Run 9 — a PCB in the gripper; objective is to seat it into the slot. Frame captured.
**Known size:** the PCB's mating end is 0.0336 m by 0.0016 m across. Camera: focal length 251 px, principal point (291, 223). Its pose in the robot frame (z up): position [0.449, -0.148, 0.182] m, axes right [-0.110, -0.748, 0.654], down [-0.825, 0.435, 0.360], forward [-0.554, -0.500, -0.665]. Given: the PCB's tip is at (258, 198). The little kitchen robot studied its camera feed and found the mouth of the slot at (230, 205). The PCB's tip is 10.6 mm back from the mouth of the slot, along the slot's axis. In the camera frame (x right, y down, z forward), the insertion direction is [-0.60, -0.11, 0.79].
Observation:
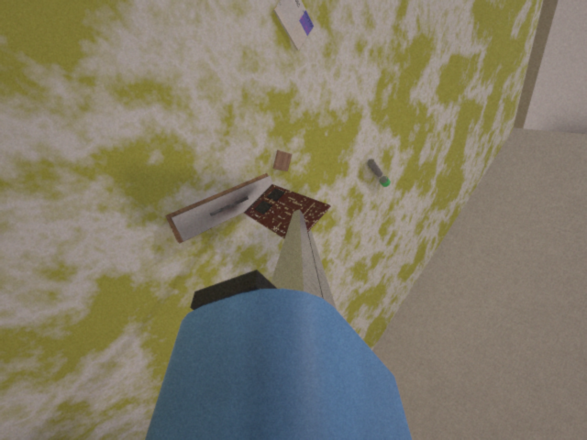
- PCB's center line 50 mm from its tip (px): (294, 215)
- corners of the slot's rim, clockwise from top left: (209, 213), (247, 196), (248, 199), (211, 216)
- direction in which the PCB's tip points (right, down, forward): [-0.58, -0.31, 0.76]
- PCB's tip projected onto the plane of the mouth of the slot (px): (252, 198)
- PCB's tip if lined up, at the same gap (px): (235, 206)
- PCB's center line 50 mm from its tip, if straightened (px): (295, 201)

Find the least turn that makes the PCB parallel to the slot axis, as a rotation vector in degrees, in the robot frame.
[4, 10, -1]

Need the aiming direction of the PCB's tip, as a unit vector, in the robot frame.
[-0.11, -0.08, -0.99]

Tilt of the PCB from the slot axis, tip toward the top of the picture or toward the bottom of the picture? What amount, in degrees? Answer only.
up, 11 degrees

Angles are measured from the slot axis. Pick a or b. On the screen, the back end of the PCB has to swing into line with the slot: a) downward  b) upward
b

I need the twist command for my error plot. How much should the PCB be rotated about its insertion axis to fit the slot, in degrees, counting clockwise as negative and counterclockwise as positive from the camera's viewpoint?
-22°

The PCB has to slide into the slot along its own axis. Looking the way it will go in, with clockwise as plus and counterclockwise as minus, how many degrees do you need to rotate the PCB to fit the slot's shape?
+22°

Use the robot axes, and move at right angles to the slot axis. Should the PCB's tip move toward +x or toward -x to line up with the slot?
+x

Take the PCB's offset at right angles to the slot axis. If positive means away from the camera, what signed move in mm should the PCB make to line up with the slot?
-19.2 mm

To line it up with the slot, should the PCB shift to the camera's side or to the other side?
the camera's side
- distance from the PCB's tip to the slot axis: 20.9 mm
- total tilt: 11 degrees
